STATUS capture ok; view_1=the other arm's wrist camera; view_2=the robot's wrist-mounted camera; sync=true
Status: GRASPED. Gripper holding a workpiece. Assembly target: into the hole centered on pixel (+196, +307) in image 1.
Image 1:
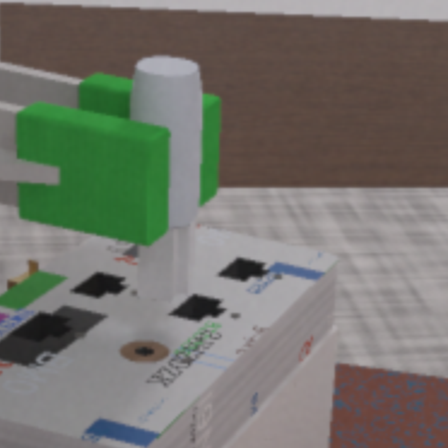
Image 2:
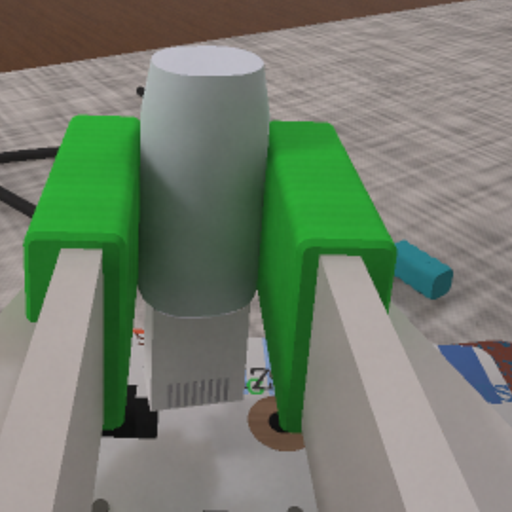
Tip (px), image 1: [162, 288]
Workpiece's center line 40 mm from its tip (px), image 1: [167, 86]
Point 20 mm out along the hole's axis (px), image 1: [199, 215]
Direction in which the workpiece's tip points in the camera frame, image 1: [-0.12, 0.88, 0.46]
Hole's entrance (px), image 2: [113, 416]
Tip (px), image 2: [192, 387]
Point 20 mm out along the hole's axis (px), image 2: [114, 289]
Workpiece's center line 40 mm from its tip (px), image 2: [205, 91]
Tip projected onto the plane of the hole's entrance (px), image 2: [190, 434]
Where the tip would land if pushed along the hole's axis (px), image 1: [161, 324]
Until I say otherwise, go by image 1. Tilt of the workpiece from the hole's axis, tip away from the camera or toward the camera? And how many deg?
0°
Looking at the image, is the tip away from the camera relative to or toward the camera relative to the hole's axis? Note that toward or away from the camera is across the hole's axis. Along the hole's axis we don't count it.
Toward
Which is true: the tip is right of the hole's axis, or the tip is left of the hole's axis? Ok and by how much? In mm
Left, 7 mm
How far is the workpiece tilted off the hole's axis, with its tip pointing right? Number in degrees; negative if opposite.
0
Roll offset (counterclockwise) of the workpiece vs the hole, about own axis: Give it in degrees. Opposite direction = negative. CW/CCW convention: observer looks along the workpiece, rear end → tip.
12
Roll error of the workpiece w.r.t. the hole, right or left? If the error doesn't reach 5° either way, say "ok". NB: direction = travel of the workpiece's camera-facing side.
Right
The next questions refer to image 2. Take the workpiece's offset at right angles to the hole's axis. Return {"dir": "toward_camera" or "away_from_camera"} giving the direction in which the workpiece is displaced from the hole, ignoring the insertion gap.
{"dir": "toward_camera"}
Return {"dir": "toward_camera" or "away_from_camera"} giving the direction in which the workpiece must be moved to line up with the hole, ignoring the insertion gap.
{"dir": "away_from_camera"}
